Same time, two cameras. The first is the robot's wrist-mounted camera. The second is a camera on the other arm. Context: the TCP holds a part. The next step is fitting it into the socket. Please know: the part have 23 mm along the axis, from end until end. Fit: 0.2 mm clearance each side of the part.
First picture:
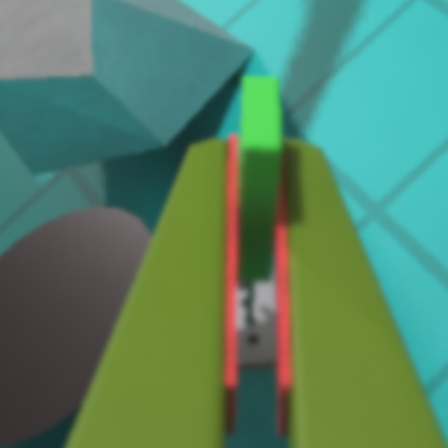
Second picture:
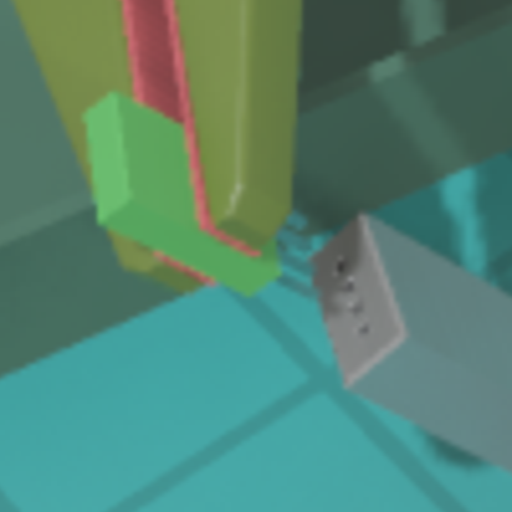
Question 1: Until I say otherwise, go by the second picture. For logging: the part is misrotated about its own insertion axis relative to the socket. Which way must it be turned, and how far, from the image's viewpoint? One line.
counterclockwise 8 degrees
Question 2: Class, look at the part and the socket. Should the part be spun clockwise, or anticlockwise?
anticlockwise
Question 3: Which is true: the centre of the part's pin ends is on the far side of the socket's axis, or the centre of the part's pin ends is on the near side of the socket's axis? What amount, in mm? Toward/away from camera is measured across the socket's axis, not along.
far side, 1 mm
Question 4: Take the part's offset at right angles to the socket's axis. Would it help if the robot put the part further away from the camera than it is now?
No
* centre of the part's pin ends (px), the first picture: [248, 288]
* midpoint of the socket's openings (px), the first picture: [248, 311]
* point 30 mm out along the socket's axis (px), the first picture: [258, 80]
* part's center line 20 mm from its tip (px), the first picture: [260, 133]
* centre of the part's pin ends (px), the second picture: [310, 259]
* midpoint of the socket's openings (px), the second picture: [351, 297]
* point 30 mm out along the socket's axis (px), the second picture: [89, 154]
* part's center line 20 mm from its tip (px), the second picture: [131, 168]
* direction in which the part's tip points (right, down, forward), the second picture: [0.58, 0.39, 0.72]
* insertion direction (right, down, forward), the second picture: [0.56, 0.40, 0.72]
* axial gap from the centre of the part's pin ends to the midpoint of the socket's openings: 5 mm
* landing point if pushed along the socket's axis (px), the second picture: [349, 281]
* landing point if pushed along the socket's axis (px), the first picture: [247, 323]
